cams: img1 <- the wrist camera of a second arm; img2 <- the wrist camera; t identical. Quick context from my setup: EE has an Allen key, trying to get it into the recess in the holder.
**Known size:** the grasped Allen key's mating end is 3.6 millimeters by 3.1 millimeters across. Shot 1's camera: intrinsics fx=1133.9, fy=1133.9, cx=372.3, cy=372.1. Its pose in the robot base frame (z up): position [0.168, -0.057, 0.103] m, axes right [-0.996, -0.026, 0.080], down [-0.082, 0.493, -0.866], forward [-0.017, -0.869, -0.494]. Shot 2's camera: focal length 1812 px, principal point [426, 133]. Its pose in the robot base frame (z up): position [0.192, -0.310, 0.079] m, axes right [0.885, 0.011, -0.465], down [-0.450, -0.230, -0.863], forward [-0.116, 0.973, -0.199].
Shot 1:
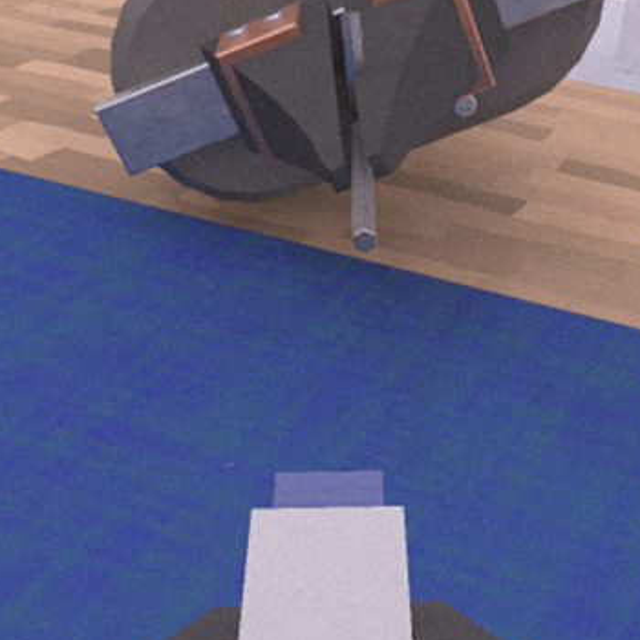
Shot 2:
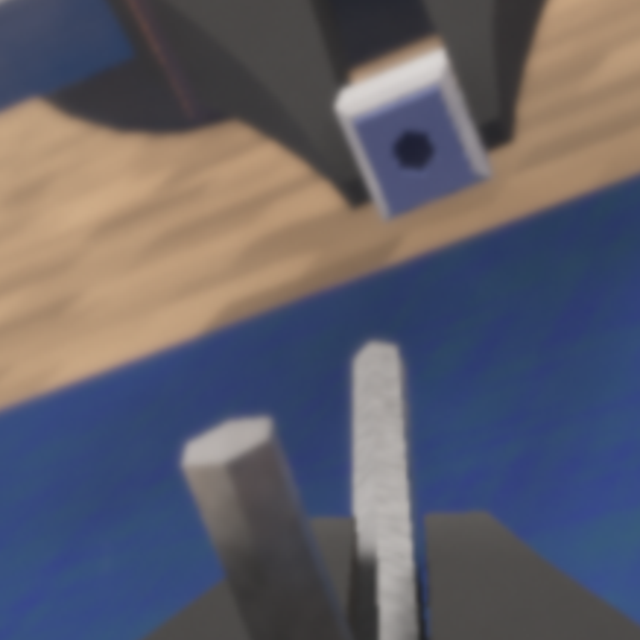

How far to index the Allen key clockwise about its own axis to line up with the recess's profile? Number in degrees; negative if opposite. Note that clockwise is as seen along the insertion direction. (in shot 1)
-5

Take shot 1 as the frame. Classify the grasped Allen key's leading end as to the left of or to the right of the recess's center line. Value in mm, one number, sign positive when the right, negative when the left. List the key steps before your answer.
Tip at [364, 241], recess at [330, 514]
Gap along the axis ≈ 59.2 mm
Pushed straight in, it lands at [374, 549]
Its miss has a component of 43.8 px to the right
Scale that way ≈ 11.26 px/mm
Offset = 43.8 / 11.26 = 3.9 mm
Answer: 3.9

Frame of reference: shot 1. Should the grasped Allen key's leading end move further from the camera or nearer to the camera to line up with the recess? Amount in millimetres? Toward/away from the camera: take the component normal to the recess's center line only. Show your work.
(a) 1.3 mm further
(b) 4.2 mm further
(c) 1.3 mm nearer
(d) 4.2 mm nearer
Tip at [364, 241], recess at [330, 514]
Gap along the axis ≈ 59.2 mm
Pushed straight in, it lands at [374, 549]
Its miss has a component of 35.2 px further from the camera
Scale that way ≈ 8.4 px/mm
Offset = 35.2 / 8.4 = 4.2 mm
Answer: d

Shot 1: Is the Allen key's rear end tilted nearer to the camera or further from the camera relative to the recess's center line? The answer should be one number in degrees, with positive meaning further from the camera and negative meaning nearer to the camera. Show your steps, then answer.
Tip at [364, 241]
30 mm back along its center line: [362, 170]
If it were straight, that would be at [361, 150]
The difference has a component of 19.7 px further from the camera
At about 5.99 px/mm, that's 19.7 / 5.99 = 3.3 mm
Its rear end leans asin(3.3 / 30) = 6° that way, so its tip points nearer to the camera
Answer: 6
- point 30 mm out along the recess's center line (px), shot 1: [333, 332]
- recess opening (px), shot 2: [414, 152]
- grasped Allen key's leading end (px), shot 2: [379, 363]
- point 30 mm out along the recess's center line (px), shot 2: [411, 206]
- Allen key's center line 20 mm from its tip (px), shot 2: [384, 493]
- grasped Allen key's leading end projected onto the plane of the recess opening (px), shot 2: [394, 206]
